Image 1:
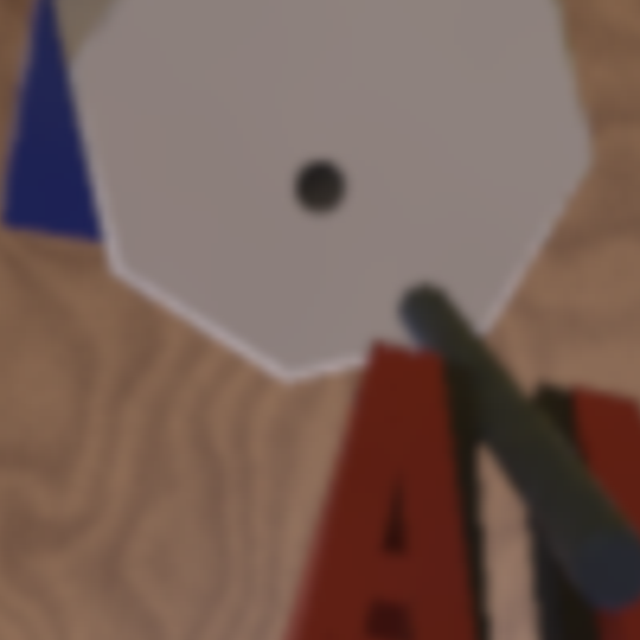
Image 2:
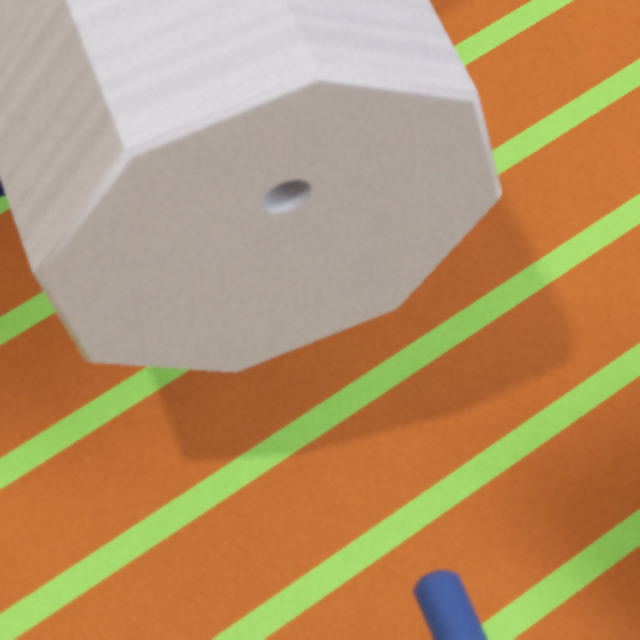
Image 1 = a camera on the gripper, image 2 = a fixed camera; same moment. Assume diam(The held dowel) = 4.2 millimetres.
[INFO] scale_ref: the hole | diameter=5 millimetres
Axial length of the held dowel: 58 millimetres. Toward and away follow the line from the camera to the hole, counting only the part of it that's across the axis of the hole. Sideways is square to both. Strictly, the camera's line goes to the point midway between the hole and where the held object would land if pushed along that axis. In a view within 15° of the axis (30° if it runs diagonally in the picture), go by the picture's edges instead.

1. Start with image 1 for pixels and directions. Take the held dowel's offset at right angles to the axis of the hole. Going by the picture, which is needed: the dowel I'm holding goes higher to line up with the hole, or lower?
higher
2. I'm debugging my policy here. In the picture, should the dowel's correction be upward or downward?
Upward
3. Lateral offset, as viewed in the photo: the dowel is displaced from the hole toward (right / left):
Right
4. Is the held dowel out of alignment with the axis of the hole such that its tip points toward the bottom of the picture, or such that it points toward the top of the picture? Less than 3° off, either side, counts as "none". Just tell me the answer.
none
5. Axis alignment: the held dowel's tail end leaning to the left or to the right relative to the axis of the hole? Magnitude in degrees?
0°
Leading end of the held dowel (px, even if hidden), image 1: (424, 309)
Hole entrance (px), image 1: (320, 186)
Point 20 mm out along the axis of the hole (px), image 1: (352, 233)
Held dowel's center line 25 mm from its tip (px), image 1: (490, 398)
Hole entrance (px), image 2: (286, 196)
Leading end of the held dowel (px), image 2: (433, 578)
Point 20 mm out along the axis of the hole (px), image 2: (361, 363)
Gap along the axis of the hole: 42.5 mm
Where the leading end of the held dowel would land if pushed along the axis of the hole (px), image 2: (266, 197)
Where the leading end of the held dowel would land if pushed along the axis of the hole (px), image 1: (342, 195)
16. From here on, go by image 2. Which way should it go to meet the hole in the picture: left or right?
Right
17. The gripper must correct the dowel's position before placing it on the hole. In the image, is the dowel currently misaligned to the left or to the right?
To the left
